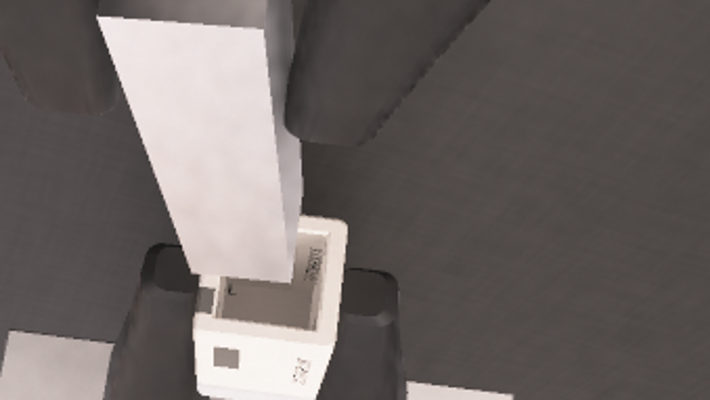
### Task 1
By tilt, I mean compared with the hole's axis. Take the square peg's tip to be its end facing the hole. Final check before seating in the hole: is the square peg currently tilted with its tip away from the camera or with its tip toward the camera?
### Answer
It is tilted with its tip 2° away from the camera.
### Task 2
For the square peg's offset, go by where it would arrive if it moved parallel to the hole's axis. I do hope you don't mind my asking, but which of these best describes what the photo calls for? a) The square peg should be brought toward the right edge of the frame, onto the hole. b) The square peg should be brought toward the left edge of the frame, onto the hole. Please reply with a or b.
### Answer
a
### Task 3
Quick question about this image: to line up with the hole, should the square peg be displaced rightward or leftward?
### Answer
It should be displaced rightward.
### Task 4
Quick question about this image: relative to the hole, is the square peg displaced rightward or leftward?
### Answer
It's displaced leftward.
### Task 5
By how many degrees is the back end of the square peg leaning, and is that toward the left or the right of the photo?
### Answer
6°, toward the left.
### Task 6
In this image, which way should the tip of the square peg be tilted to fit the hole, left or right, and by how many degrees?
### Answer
Left, 6 degrees
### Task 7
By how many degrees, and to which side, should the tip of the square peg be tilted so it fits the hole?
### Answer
6° to the left
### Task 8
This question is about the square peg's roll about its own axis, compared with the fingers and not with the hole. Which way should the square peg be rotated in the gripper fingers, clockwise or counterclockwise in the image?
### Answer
Counterclockwise
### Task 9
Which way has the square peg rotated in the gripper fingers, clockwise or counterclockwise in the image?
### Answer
Clockwise
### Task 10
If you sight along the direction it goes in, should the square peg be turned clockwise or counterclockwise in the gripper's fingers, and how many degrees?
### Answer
Counterclockwise, 2 degrees
